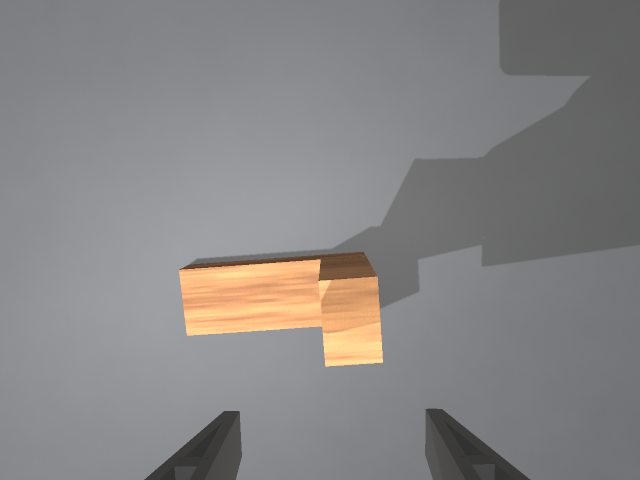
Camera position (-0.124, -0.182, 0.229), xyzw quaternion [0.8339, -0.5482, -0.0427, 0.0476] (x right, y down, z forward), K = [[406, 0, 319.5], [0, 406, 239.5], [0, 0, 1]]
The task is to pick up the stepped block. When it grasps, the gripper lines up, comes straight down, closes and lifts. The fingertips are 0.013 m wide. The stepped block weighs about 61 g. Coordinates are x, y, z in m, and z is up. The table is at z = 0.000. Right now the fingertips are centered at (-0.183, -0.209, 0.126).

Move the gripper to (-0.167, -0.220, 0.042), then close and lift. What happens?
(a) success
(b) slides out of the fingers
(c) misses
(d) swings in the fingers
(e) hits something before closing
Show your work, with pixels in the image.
Open fingertips: (313, 307) and (419, 306)
Their height above the table: 0.042 m
Way in: clear.
The fingers overlap it by 0.024 m from their tips.
Width at the pads: 0.024 m
Once gripped, the pads press on it head-on.
Weight: about 61 g
Center of mass: (305, 297), 0.021 m horizontally from the middle of where it's gripped
The pads can hold that.
Answer: a

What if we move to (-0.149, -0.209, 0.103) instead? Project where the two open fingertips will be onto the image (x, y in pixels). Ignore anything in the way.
(296, 299) and (454, 296)

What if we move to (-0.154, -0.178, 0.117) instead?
(183, 284) and (360, 281)
